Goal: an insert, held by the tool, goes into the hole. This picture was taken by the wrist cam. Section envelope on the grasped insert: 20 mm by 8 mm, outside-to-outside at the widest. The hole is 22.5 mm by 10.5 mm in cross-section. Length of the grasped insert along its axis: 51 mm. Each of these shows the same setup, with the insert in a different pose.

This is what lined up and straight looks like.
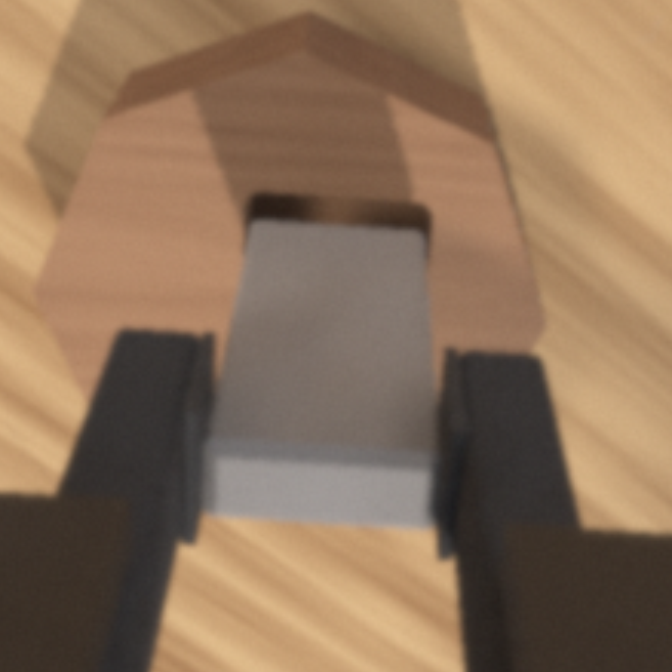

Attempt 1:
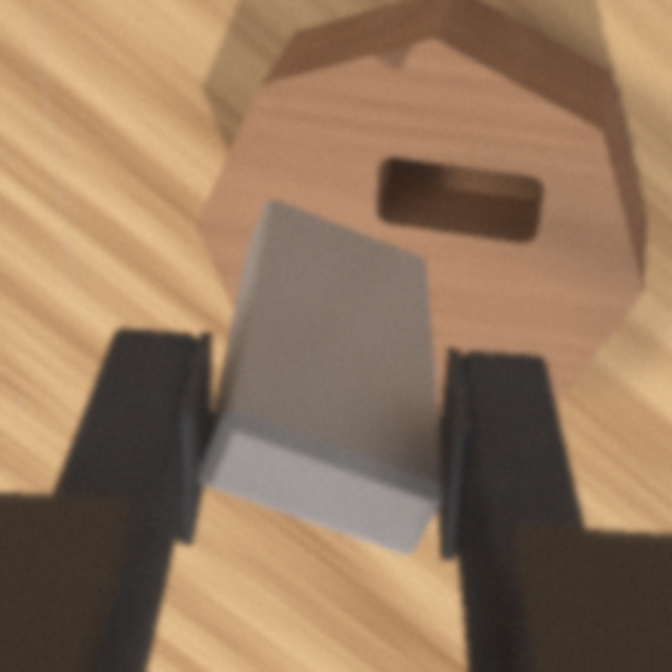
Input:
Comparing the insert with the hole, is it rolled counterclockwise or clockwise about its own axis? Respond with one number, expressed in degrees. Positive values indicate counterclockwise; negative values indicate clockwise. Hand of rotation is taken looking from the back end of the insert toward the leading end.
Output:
-19

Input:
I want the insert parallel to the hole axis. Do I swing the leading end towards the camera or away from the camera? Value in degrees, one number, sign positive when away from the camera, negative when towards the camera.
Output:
-10

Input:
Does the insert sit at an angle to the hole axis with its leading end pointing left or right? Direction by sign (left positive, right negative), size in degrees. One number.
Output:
8
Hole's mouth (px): (458, 200)

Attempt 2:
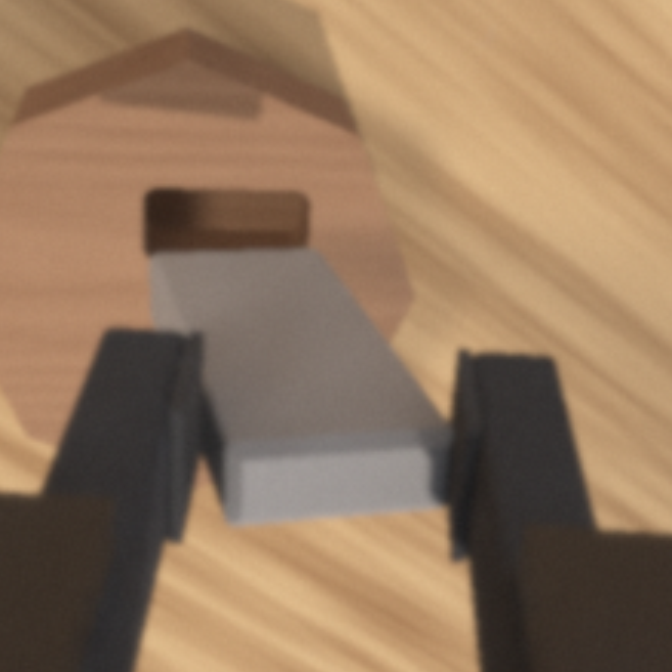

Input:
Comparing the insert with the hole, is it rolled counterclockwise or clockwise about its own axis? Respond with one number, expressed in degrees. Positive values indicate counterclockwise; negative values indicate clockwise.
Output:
0

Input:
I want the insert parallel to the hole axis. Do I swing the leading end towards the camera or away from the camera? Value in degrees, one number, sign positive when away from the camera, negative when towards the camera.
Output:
-2

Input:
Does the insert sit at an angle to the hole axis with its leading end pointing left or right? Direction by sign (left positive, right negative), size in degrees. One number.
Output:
8
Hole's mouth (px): (226, 226)

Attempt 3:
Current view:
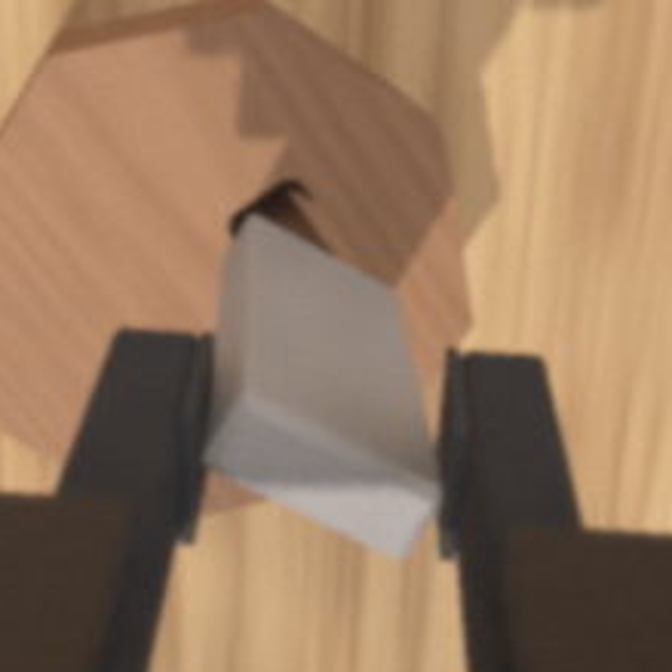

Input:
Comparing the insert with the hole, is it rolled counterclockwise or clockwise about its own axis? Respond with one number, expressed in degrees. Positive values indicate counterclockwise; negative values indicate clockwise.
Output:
26

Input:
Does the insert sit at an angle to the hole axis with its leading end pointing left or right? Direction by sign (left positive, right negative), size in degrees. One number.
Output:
-5
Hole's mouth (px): (311, 272)
